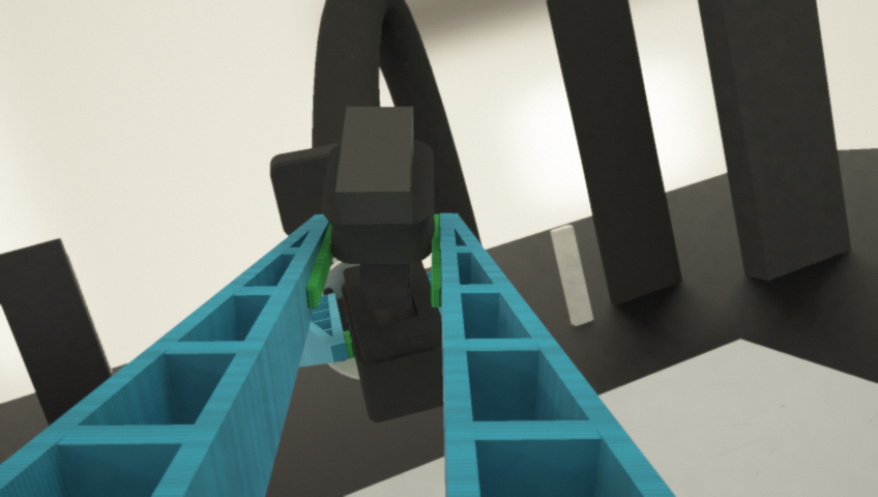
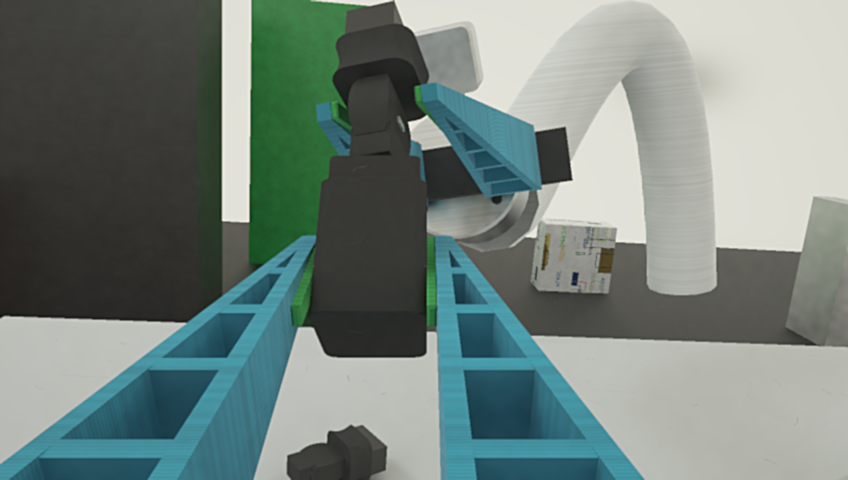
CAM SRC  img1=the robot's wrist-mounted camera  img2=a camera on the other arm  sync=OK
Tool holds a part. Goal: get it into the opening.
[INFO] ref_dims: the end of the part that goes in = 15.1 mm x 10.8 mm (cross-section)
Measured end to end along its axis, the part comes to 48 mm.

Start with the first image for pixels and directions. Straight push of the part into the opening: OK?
Not yet. Roll the part 15° anticlockwise, as seen from its rear end. Then slide it straight in.
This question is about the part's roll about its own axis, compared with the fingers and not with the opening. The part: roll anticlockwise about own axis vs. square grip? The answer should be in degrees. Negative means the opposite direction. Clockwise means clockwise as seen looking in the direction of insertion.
0
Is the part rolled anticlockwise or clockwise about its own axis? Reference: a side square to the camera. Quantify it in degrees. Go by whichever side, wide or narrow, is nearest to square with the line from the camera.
clockwise, 7°
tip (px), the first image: (390, 285)
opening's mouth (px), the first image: (391, 297)
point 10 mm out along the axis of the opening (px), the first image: (389, 274)
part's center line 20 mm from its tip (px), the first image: (385, 235)
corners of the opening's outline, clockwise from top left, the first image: (365, 279), (405, 271), (419, 316), (377, 325)
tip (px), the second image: (379, 169)
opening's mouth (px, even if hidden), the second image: (378, 186)
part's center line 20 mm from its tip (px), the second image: (381, 110)
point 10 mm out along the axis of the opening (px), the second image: (379, 155)
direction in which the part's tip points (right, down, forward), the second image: [0.00, 0.88, -0.48]
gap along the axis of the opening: 5 mm
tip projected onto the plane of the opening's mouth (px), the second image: (378, 186)
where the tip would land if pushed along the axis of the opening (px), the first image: (391, 297)
